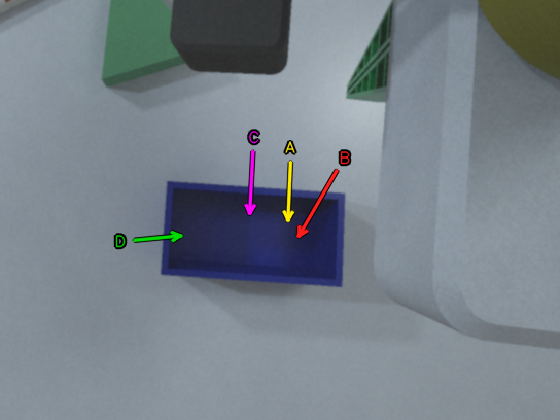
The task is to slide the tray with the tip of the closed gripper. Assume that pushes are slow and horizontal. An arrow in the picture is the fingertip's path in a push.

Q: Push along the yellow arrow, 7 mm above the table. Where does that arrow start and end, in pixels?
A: From [290, 162] to [288, 220]

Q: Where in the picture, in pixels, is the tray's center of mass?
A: [246, 230]

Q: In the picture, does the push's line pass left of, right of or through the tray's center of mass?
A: Right of it

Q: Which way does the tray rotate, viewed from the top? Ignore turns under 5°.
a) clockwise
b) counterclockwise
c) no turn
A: a
